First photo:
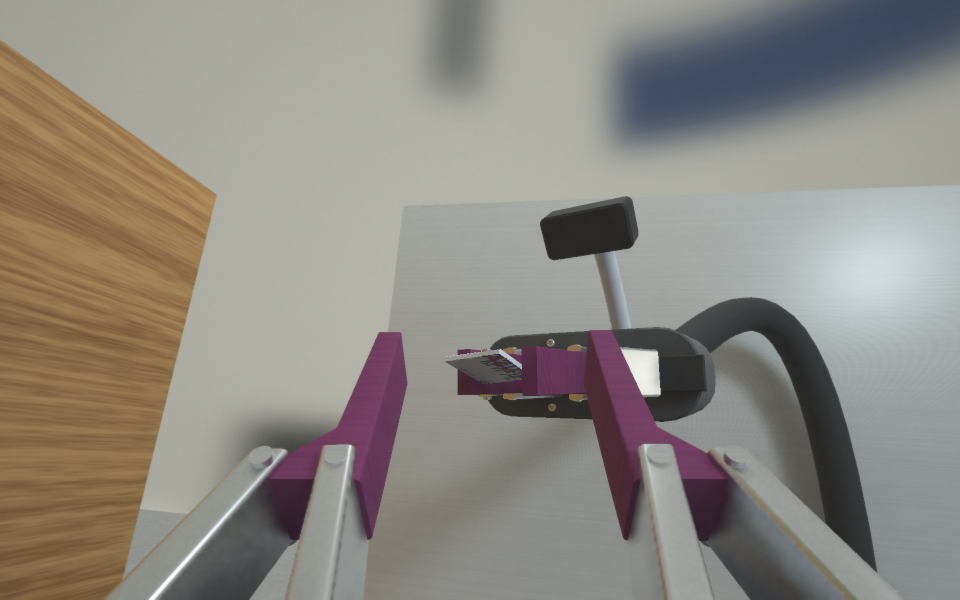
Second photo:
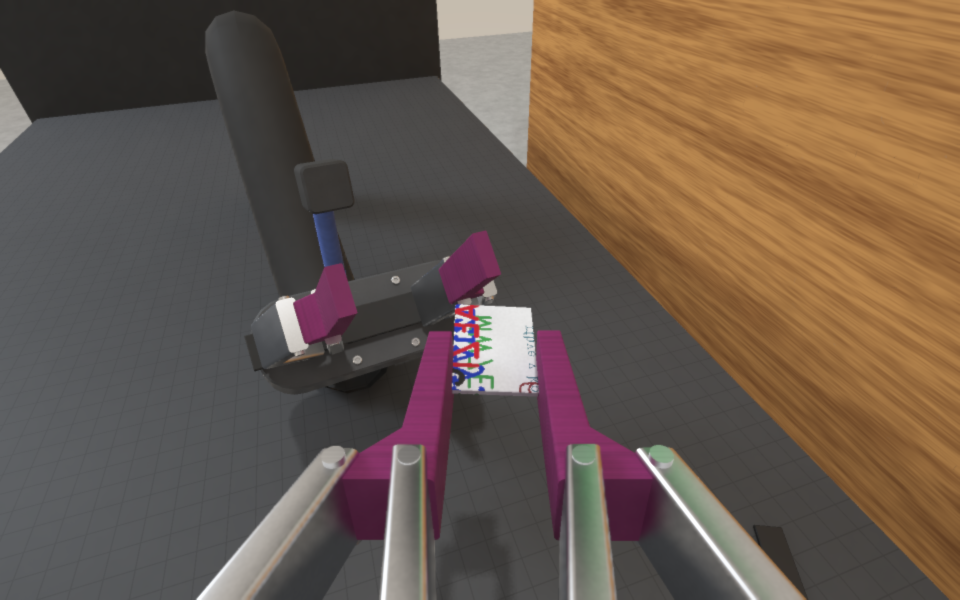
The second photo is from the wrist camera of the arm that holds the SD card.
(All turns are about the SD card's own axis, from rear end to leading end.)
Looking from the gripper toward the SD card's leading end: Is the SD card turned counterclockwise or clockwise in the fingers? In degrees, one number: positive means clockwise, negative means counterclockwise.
6
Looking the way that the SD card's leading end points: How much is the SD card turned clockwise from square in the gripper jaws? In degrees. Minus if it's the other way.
6
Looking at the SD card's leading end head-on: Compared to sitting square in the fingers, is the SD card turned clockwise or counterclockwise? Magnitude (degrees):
6° counterclockwise
